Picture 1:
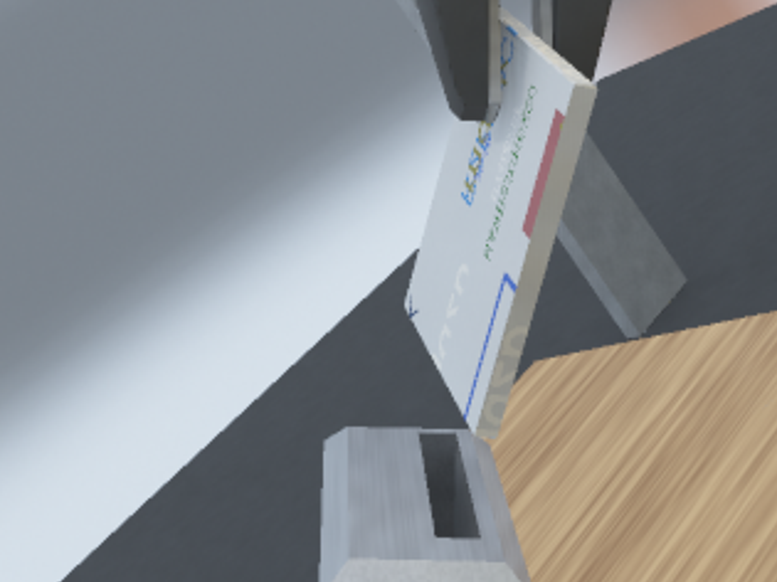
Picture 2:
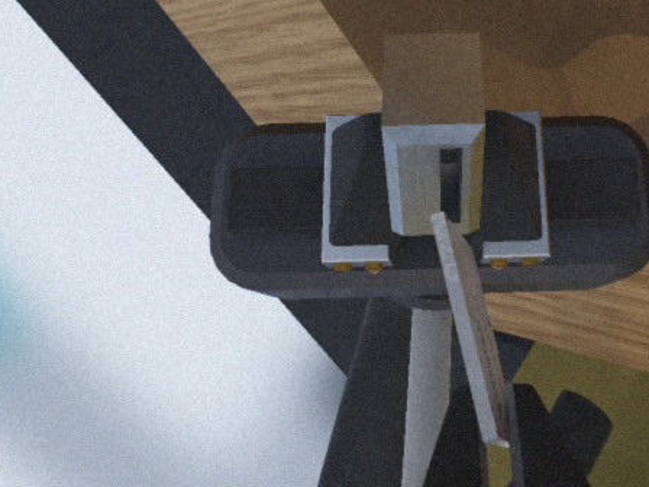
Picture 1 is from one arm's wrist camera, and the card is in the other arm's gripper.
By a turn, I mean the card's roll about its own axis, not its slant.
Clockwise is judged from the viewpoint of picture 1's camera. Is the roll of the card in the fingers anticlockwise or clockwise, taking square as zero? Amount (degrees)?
12° anticlockwise
